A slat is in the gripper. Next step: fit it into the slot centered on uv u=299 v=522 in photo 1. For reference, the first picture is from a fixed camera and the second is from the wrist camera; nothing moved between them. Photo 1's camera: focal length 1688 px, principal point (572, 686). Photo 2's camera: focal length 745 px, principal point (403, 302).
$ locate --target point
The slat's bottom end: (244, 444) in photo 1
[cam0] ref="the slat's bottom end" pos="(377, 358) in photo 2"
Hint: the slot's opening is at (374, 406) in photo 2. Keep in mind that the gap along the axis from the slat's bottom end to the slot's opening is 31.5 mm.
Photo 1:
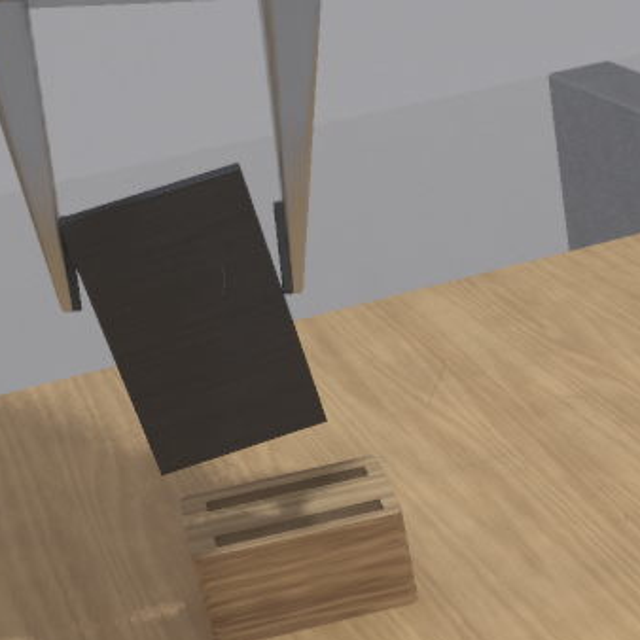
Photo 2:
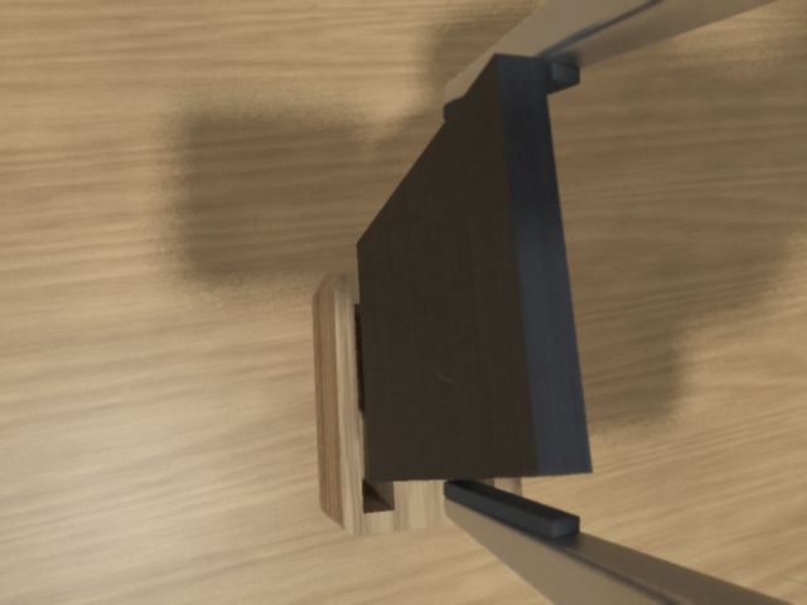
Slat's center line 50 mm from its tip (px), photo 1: (183, 284)
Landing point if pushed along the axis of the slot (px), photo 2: (345, 364)
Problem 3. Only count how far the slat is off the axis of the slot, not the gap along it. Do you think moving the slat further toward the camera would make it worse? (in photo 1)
Yes
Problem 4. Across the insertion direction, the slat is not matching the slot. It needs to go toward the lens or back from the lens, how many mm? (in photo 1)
Back from the lens, 7.4 mm.
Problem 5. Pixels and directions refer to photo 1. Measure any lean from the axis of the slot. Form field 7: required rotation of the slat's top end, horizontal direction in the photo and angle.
Right, 6.7°
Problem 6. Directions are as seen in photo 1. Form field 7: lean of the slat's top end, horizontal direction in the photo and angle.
Left, 6.7°
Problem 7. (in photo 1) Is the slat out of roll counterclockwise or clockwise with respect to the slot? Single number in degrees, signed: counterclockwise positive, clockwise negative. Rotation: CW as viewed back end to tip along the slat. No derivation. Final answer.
-1.0
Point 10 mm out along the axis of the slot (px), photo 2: (384, 406)
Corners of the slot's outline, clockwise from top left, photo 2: (353, 303), (385, 303), (394, 510), (363, 513)
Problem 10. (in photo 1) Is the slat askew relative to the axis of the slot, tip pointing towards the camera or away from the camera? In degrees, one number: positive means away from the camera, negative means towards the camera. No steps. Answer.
0.3
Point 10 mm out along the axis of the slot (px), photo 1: (292, 493)
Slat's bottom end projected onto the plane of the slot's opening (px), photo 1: (267, 540)
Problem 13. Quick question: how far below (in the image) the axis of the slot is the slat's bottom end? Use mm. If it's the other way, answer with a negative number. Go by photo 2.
-10.5
